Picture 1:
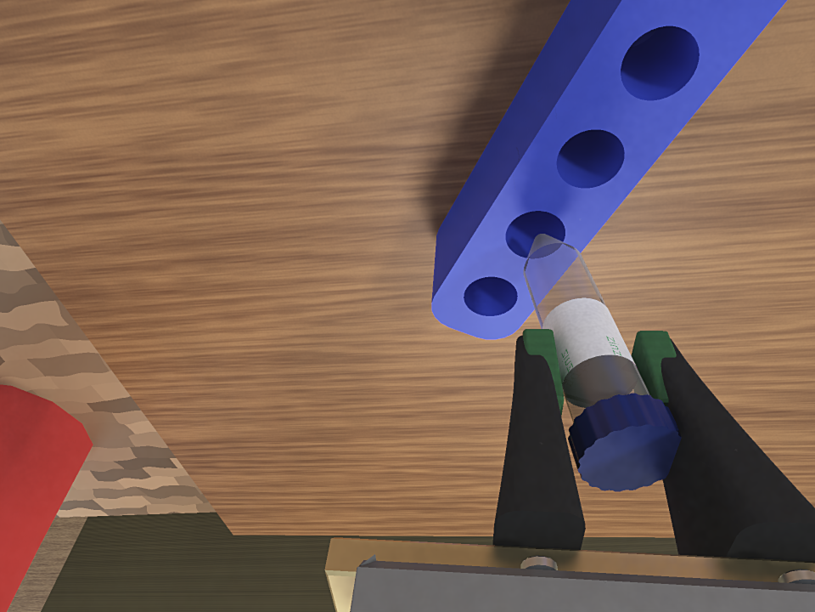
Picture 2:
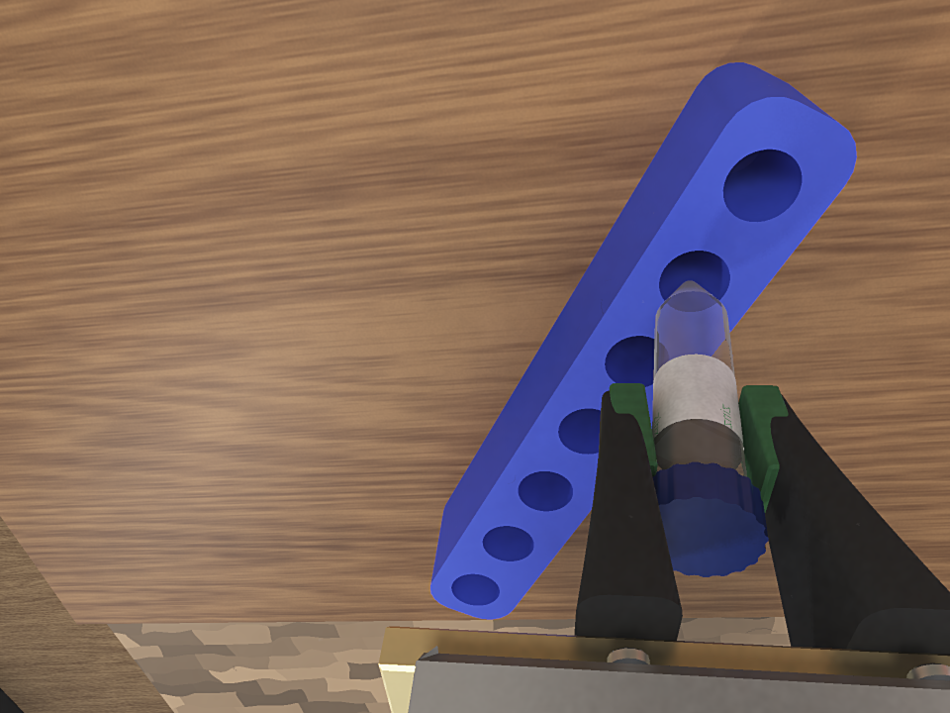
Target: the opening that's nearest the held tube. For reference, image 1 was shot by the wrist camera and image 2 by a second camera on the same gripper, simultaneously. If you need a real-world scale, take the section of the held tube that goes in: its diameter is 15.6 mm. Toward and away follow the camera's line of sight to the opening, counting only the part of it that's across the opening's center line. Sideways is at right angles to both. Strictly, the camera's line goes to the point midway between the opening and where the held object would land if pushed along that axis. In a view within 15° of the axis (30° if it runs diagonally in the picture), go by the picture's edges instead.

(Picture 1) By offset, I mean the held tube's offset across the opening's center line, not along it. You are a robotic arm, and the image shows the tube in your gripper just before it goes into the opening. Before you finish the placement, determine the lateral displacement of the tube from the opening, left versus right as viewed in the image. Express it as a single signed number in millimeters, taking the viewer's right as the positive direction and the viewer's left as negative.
+1.5 mm
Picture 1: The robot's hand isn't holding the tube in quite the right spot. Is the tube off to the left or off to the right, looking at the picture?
It's off to the right.
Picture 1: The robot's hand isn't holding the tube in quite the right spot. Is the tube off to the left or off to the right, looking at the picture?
It's off to the right.
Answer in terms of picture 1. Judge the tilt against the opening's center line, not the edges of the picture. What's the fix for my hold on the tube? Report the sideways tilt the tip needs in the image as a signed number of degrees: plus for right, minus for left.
8°
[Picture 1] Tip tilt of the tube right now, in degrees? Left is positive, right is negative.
+8°
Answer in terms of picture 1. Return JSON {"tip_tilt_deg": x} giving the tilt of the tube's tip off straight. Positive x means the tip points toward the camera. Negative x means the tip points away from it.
{"tip_tilt_deg": -3}
